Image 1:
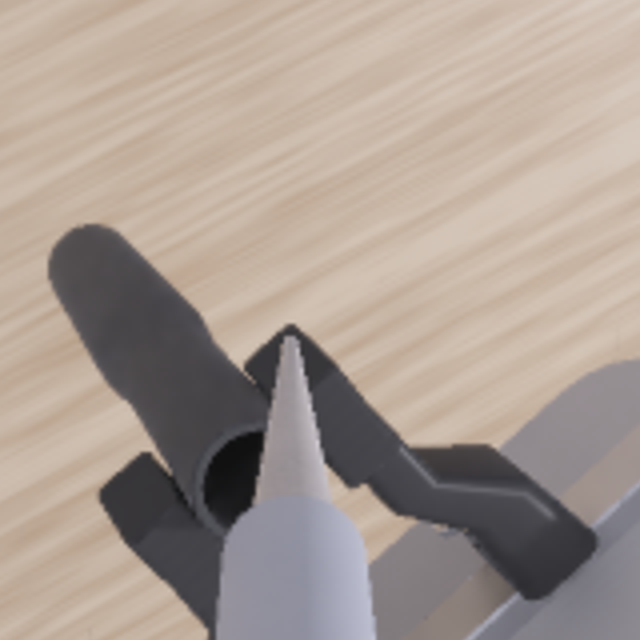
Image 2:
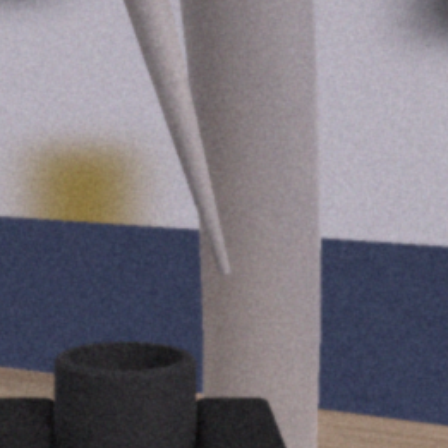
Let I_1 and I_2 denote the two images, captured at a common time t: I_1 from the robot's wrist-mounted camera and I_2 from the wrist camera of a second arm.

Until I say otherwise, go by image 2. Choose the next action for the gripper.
Swing the held dispenser's tail end 15.4° right and 2.8° towards the camera, pivoting on its tip. Move the held dispenser 12.0 mm left and 14.1 mm towards the camera. Then guide it straight in.
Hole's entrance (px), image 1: [257, 484]
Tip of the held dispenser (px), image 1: [290, 342]
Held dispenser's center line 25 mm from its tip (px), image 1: [291, 430]
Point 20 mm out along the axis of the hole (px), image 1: [302, 543]
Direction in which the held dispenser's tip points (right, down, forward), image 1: [-0.02, -0.31, 0.95]
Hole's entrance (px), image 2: [125, 355]
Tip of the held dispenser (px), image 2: [225, 274]
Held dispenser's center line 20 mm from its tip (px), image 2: [184, 129]
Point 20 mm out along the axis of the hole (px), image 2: [125, 174]
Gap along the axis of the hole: 7.6 mm
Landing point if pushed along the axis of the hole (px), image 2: [225, 332]
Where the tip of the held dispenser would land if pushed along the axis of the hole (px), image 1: [273, 327]

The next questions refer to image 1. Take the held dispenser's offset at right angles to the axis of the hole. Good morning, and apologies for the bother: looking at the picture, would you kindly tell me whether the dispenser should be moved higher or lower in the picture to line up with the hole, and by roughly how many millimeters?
Lower, by 18.4 mm

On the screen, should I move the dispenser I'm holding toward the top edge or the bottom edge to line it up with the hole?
bottom
